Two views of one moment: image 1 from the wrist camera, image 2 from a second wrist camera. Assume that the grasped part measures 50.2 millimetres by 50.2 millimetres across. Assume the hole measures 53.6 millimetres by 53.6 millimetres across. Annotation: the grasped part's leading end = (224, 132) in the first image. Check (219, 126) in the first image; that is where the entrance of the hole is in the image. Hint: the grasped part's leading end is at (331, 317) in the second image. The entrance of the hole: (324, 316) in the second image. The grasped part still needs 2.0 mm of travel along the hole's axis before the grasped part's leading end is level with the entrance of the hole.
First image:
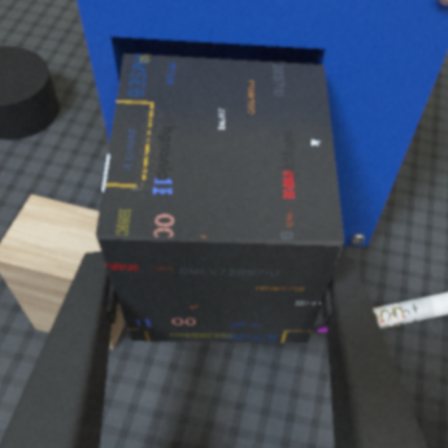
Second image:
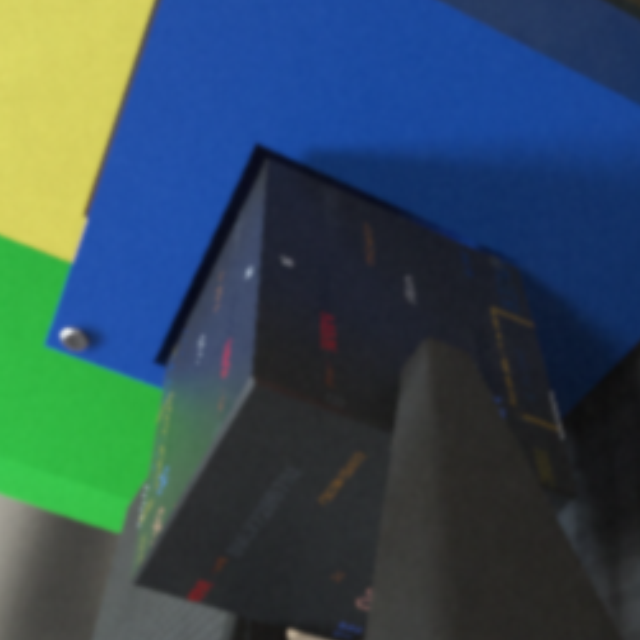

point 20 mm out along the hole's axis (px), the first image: (218, 177)
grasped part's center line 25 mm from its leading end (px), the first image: (223, 200)
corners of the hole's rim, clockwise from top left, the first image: (110, 36), (325, 48), (298, 190), (137, 185)
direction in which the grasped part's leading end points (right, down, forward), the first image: [-0.03, -0.88, 0.48]
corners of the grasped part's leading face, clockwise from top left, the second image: (269, 161), (512, 267), (378, 437), (171, 362)
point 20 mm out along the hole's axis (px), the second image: (323, 383)
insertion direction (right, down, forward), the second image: [0.08, -0.73, 0.68]
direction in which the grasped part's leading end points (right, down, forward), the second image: [0.06, -0.74, 0.67]
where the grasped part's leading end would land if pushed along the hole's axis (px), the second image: (331, 311)
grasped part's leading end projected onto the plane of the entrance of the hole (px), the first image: (224, 128)

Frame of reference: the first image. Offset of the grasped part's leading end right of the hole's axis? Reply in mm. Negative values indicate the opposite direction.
2

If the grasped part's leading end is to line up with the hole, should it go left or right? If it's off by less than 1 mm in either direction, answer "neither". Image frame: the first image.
left

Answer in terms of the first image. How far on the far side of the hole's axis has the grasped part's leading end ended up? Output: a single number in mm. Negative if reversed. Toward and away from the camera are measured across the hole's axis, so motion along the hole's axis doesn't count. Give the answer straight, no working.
1

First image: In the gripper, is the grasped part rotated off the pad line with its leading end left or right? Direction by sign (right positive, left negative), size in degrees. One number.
0.2

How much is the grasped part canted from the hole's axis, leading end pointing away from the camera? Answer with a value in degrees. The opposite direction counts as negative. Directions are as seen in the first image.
-1.3
